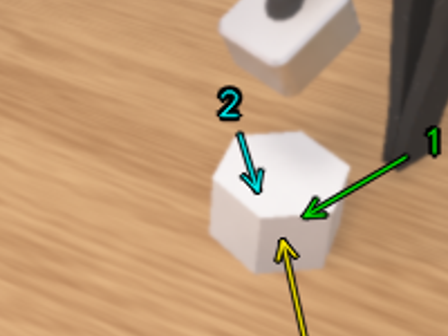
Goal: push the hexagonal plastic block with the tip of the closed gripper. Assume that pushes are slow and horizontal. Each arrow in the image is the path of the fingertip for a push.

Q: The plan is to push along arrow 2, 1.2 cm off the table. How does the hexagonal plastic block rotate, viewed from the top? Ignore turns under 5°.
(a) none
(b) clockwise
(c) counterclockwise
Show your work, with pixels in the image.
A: The push goes from (239, 134) to (257, 190).
In the image, it goes mostly down.
The center of mass is at (278, 200). Projected to the push's height, it's at (277, 208).
The push's line passes left of the center of mass.
Pushing down, left of the center of mass, turns it counterclockwise.
Answer: c
